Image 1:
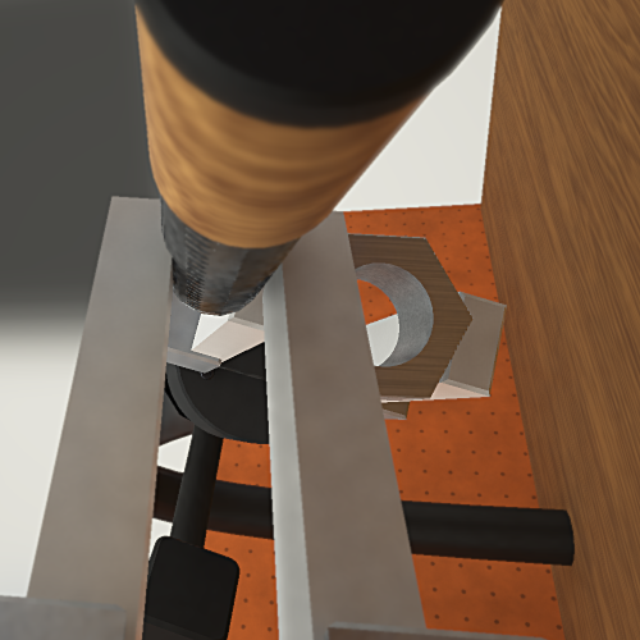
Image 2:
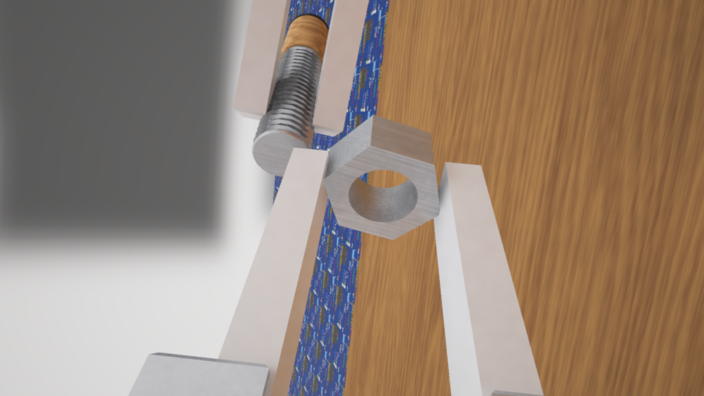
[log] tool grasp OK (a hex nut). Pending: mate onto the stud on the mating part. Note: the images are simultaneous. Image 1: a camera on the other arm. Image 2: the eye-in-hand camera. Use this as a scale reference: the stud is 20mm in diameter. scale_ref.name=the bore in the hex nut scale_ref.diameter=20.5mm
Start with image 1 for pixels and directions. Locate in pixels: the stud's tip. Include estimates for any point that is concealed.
x=214, y=266
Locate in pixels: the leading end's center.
x=382, y=314
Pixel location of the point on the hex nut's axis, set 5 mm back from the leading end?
x=373, y=317
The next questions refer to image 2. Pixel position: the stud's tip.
x=281, y=155
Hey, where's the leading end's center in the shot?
x=384, y=163
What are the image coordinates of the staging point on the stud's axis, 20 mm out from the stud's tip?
x=271, y=197
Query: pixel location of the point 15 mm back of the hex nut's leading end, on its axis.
x=382, y=193
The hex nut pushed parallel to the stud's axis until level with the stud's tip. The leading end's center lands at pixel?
x=384, y=160
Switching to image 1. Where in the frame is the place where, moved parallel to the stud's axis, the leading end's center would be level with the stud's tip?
x=385, y=313
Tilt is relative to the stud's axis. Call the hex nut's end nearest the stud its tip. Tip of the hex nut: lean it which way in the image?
Left
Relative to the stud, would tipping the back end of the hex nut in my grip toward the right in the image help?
Yes
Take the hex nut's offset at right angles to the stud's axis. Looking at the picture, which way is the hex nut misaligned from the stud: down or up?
Down
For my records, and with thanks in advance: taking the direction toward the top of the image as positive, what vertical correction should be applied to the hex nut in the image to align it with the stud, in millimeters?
+9.2 mm
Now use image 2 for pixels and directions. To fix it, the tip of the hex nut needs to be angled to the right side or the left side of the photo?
It needs to be angled to the left side.
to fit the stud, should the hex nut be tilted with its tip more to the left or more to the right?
left
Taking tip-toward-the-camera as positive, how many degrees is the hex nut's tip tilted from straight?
-2 degrees
